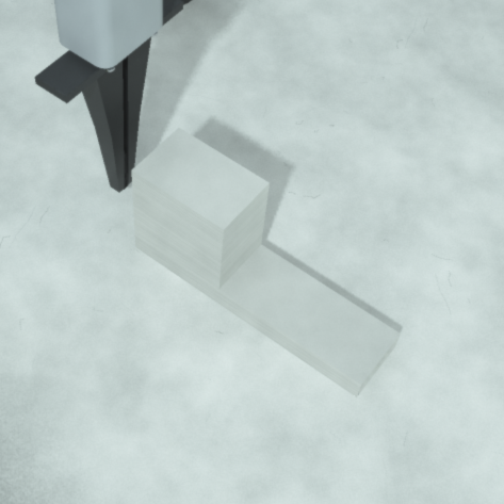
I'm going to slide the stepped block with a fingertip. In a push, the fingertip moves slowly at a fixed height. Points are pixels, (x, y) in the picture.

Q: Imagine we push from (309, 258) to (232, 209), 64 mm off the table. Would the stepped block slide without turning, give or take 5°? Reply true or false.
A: true
